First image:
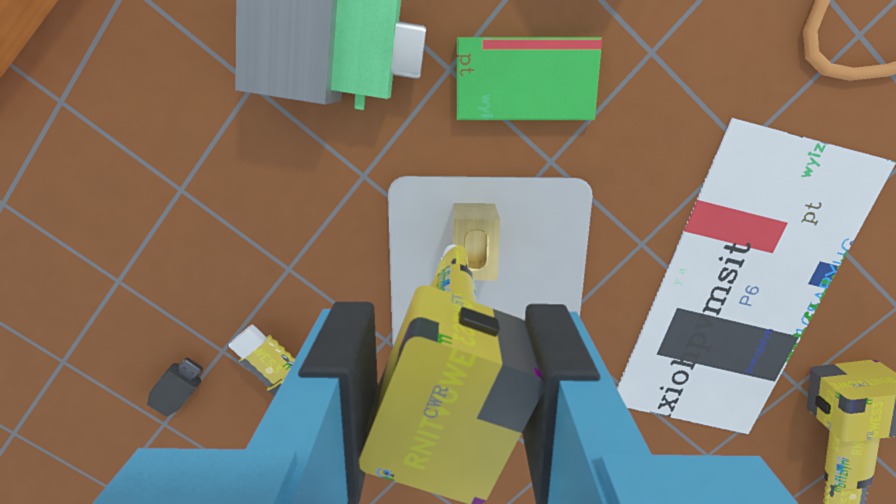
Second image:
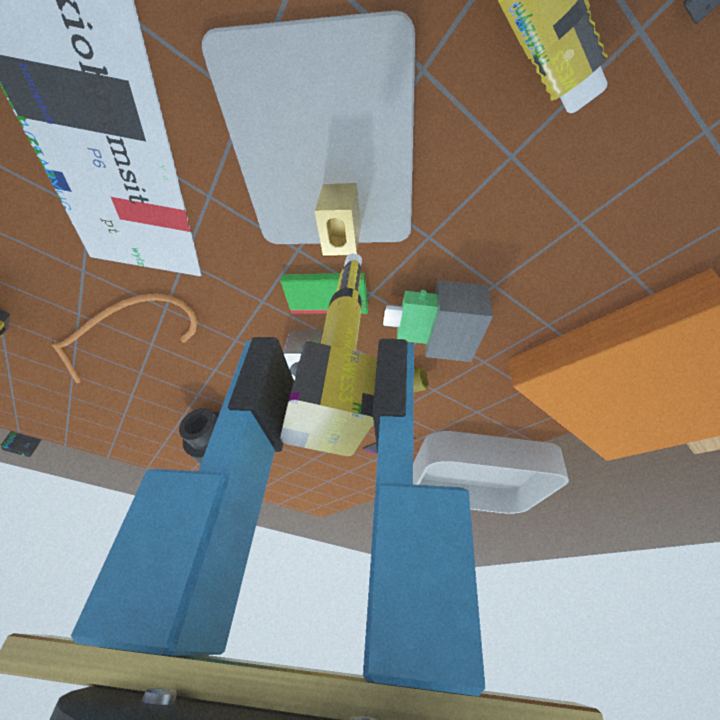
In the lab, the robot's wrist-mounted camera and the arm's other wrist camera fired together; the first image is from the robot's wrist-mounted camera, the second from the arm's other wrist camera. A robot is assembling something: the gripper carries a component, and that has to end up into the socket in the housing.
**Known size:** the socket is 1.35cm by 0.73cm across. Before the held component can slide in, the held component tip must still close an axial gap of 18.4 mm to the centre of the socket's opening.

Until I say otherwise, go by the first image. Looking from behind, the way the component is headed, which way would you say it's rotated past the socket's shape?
Clockwise.
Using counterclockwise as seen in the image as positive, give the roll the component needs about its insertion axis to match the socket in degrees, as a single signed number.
20
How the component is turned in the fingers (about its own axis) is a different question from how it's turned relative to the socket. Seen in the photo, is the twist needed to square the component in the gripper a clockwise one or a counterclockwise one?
It's a counterclockwise twist.
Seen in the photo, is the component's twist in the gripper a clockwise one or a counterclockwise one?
It's a clockwise twist.
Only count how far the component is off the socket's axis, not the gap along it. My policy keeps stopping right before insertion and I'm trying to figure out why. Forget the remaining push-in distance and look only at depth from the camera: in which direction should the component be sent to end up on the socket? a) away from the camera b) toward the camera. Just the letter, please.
a
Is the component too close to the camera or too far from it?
Too close
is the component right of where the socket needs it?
no
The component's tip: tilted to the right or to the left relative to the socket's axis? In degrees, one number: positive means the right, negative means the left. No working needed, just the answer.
0
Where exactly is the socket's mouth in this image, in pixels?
[476, 250]
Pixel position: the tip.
[450, 263]
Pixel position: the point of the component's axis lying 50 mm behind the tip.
[449, 352]
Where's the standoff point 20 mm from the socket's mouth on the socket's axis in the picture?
[479, 273]
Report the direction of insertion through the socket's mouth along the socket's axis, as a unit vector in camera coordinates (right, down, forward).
[0.01, -0.33, 0.94]
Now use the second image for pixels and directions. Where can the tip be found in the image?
[352, 265]
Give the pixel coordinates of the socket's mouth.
[336, 233]
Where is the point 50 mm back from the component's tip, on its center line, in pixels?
[334, 366]
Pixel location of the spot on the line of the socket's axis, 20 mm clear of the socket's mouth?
[329, 263]
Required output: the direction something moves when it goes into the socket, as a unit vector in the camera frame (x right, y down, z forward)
[0.09, -0.79, 0.61]
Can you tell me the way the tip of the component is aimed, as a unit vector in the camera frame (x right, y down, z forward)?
[0.09, -0.79, 0.61]
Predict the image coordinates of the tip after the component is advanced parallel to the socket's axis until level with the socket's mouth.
[356, 237]
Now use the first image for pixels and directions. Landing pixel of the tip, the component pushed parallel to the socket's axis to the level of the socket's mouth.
[450, 243]
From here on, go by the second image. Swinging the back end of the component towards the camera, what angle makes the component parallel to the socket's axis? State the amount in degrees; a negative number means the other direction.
0
